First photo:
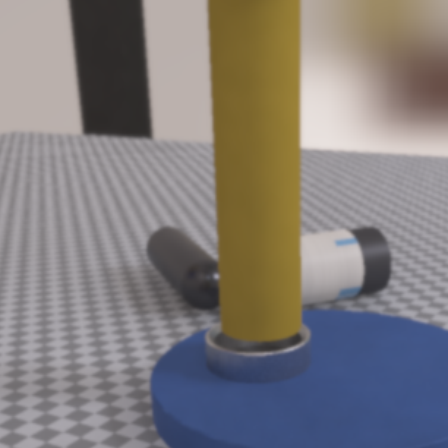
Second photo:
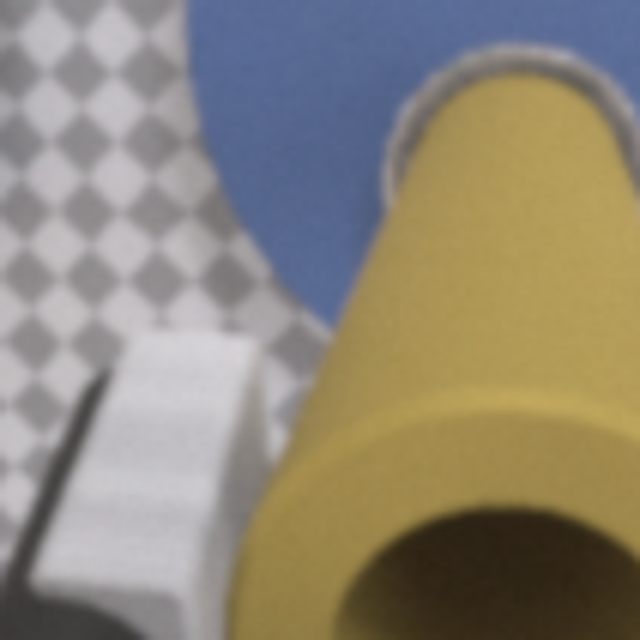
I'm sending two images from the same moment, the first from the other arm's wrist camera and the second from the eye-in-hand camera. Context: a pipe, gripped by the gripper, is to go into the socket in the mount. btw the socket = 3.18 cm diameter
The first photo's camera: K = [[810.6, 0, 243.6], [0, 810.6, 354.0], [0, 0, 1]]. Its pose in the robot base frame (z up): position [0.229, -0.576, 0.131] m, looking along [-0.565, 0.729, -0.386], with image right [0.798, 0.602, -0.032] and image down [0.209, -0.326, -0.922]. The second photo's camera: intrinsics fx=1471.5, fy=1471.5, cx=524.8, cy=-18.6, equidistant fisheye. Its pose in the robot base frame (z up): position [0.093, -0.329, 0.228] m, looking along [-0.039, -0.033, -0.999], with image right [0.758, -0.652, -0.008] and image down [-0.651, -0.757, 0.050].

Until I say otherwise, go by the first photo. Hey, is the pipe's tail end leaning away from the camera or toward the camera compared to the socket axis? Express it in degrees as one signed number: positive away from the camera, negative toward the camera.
0

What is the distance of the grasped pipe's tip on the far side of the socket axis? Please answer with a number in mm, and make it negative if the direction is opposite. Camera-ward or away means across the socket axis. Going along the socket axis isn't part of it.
0

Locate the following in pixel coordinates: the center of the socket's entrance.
(257, 333)

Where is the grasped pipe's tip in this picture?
(261, 326)

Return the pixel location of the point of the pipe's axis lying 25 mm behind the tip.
(259, 259)

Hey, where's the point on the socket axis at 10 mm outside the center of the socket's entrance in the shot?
(257, 307)

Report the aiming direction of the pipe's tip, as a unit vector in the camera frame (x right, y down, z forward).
[0.03, 0.92, 0.39]

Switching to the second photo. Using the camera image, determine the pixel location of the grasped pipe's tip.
(517, 178)

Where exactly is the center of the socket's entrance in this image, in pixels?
(518, 183)

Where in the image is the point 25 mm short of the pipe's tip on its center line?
(516, 215)

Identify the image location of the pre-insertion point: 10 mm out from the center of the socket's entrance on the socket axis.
(517, 197)

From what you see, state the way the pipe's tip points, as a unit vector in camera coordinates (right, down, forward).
[0.00, -0.05, 1.00]

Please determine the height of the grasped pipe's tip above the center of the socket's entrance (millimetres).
3

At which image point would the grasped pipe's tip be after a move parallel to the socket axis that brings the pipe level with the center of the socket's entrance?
(518, 174)

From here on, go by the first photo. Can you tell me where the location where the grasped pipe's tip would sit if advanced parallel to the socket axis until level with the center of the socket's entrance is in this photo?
(261, 333)
